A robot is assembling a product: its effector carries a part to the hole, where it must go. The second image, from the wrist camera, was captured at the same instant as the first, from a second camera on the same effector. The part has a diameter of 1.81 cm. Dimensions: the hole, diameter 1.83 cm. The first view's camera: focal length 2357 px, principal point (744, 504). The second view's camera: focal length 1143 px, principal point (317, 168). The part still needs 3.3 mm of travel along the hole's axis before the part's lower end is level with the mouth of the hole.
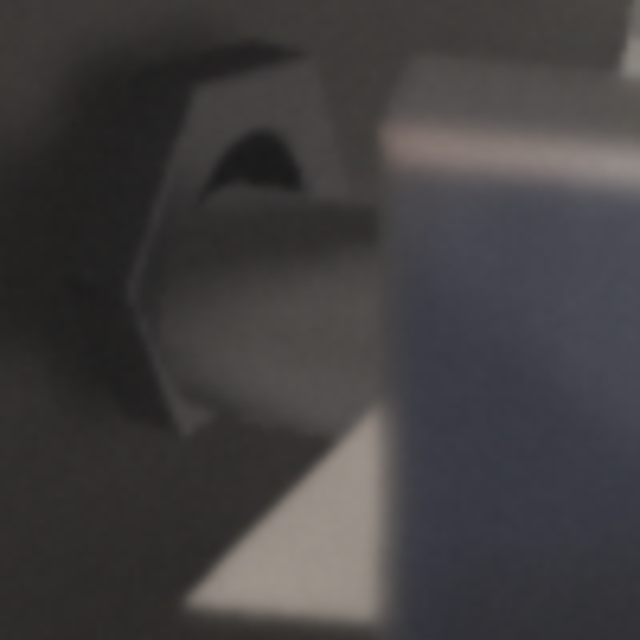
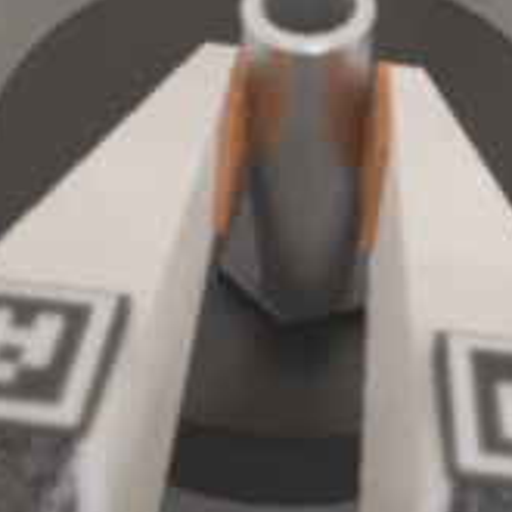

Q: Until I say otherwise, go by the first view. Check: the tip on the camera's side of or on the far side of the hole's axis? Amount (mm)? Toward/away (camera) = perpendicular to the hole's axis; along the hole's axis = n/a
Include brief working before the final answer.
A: The first view: tip at (227, 298), hole at (251, 243)
The second view: tip at (306, 275), hole at (305, 246)
Let g be the gap along the axis, d the offset away from the first view's camera, and s the offset downward in the first view
s ≈ 4.7 mm
In the first view it looks -0.7 mm out along the axis: 0.87 g + 0.49 d - 0.01 s = -0.7
In the second view it looks 0.7 mm across the axis (right is positive): 0.48 d + 0.88 s = 0.7
Solving: g = 3.3 mm, d = -7.2 mm
Answer: 7.2 mm to the camera's side
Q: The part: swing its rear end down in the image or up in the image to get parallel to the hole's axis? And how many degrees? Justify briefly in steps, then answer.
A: Tip at (227, 298)
10 mm back along its center line: (339, 320)
If it were straight, that would be at (339, 328)
The difference has a component of 8.1 px up in the image
At about 13.04 px/mm, that's 8.1 / 13.04 = 0.6 mm
Its rear end leans asin(0.6 / 10) = 3° that way, so its tip points down in the image
Answer: 3° down
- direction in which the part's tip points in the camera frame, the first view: [-0.92, -0.19, 0.33]
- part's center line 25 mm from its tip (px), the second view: (306, 187)
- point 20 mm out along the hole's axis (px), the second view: (315, 178)
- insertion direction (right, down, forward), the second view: [-0.09, 0.64, 0.77]
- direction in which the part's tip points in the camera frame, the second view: [-0.01, 0.64, 0.77]
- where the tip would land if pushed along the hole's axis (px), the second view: (304, 285)
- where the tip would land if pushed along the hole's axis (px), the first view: (191, 288)
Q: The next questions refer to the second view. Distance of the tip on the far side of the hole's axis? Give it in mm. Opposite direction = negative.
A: -8.5
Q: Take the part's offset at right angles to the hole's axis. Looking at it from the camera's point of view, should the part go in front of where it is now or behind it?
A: behind
